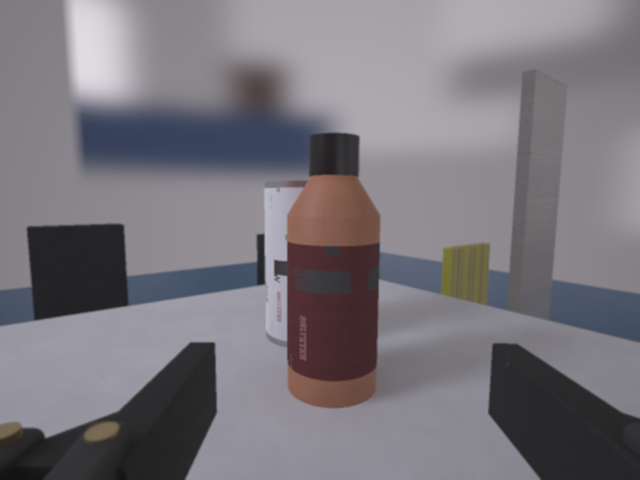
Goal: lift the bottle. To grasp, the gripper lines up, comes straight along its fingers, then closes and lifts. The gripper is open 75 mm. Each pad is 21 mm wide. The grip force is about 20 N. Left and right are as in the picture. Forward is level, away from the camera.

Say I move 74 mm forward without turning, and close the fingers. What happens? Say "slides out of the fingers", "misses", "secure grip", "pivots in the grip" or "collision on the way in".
misses

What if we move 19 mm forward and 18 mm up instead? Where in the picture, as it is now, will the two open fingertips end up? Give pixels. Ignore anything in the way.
(231, 297) and (465, 298)

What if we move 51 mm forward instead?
(251, 317) and (433, 318)

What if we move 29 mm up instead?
(213, 274) and (496, 275)
